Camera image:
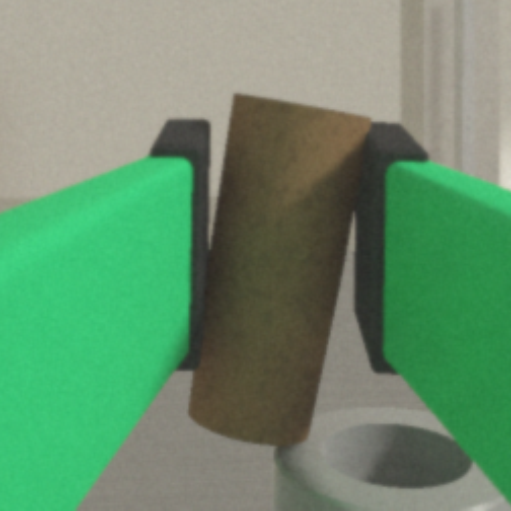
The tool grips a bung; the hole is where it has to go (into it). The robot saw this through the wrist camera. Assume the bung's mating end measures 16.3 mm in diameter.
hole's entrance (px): [396, 453]
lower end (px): [248, 422]
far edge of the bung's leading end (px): [252, 404]
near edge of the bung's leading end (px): [244, 441]
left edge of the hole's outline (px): [321, 449]
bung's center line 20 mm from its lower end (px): [277, 248]
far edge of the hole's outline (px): [391, 423]
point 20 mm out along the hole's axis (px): [397, 272]
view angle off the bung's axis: 74°
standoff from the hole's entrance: 0.001 m
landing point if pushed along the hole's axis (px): [248, 434]
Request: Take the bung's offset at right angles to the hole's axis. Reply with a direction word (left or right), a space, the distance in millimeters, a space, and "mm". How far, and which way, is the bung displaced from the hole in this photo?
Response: left 17 mm
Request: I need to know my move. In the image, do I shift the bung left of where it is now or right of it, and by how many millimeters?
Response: Right of it, 17 mm
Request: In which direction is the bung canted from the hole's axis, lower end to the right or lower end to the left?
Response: left
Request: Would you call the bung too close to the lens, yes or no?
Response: No
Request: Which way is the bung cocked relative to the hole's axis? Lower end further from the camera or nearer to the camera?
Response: nearer
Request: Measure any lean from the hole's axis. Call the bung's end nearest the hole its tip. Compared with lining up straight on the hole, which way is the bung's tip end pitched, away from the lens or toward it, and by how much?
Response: Toward the lens, 5°
